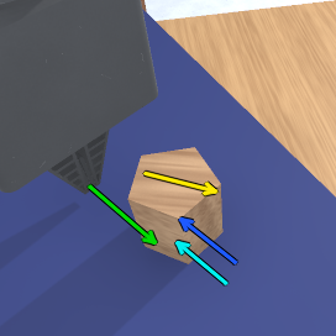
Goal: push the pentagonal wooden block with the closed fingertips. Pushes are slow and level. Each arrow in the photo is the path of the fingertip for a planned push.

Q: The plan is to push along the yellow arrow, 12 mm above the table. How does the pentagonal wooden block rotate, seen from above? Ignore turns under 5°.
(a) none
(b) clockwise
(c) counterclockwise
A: b

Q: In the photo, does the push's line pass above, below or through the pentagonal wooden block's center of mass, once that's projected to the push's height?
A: Above it

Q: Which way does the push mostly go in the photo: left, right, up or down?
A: right

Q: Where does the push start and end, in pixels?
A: From (145, 173) to (215, 191)
